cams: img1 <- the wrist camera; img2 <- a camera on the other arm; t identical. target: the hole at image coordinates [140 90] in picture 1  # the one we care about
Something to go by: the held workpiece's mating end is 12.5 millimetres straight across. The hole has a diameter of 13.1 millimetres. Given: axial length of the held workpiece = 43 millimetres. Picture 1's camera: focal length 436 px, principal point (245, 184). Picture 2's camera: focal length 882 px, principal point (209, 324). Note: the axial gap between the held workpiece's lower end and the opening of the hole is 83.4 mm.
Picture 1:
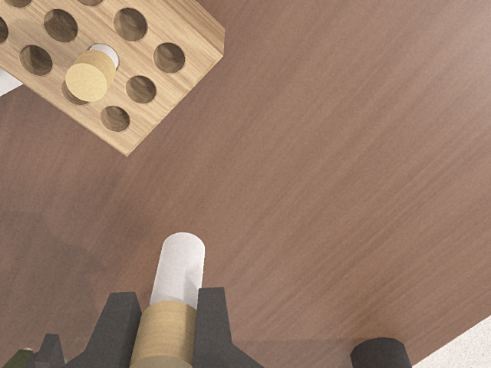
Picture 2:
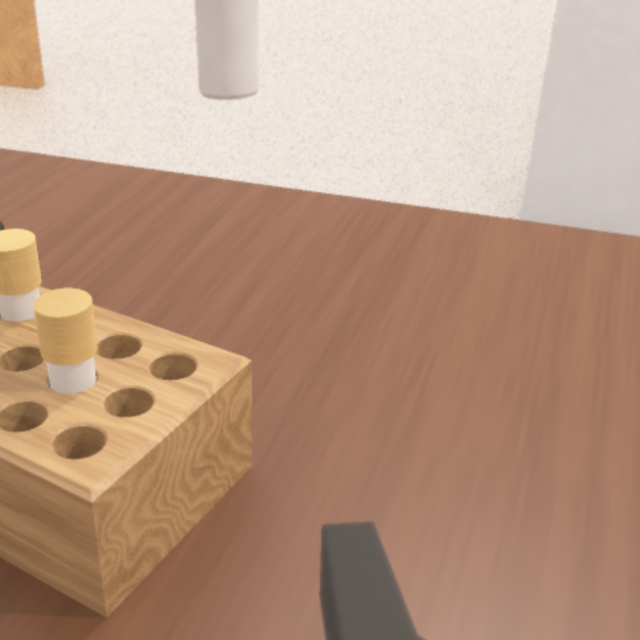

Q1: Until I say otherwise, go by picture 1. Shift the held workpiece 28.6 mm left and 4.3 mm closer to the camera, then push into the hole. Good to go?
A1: No. Tilt the held workpiece's tail end 3.0° farther from the camera, pivoting on its tip. Then make that move, and slide it straight in.
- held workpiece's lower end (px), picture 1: (184, 246)
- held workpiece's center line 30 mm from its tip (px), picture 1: (170, 329)
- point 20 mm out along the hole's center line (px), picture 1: (131, 111)
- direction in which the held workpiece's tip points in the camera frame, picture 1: [-0.01, -0.54, 0.84]
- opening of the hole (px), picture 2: (128, 400)
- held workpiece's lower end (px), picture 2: (229, 93)
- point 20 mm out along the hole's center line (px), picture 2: (122, 336)
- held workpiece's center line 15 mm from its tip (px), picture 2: (227, 16)
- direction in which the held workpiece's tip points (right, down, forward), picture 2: [0.04, 0.88, 0.47]
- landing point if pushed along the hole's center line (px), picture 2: (234, 419)
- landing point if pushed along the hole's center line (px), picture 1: (201, 117)
